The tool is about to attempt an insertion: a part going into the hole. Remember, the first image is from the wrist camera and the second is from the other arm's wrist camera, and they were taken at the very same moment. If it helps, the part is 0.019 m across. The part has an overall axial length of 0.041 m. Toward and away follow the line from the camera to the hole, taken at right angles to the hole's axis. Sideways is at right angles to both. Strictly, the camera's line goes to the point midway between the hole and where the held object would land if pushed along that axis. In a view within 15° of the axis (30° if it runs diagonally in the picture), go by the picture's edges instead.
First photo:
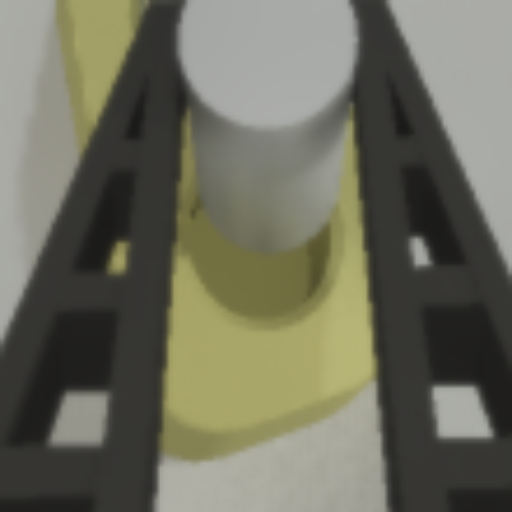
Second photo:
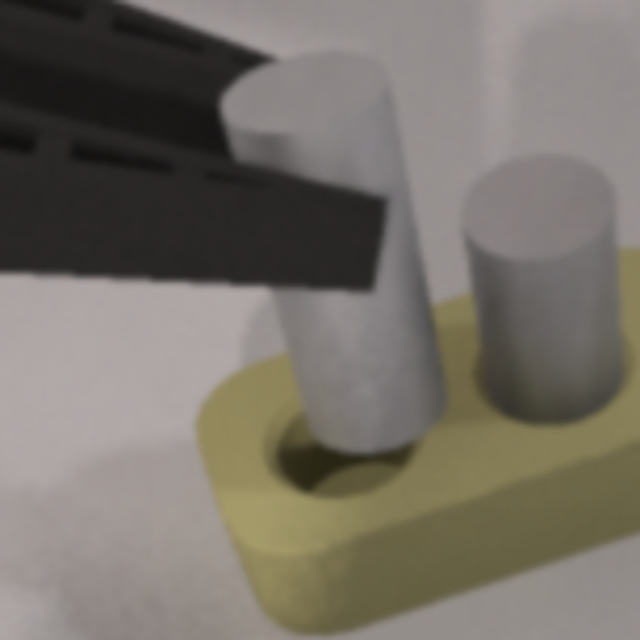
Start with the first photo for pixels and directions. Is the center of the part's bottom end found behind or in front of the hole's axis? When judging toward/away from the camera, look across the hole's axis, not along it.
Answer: Behind
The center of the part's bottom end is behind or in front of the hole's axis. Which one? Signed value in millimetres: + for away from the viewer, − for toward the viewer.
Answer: +5.0
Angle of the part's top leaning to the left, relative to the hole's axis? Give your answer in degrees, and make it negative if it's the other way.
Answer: +8.4
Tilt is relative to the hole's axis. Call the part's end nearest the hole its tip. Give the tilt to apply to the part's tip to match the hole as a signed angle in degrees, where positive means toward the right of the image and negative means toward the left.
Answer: -8.4°
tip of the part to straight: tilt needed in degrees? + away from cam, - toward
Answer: -5.5°
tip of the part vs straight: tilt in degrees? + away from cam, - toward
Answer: +5.5°
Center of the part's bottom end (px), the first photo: (269, 171)
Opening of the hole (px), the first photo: (261, 230)
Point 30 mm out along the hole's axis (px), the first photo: (306, 142)
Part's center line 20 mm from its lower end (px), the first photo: (268, 112)
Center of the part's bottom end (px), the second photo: (377, 408)
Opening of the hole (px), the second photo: (343, 436)
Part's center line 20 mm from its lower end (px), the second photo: (345, 268)
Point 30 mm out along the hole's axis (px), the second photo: (291, 253)
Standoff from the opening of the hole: 4.6 mm
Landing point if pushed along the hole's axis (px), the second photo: (383, 433)
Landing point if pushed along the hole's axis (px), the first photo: (263, 184)
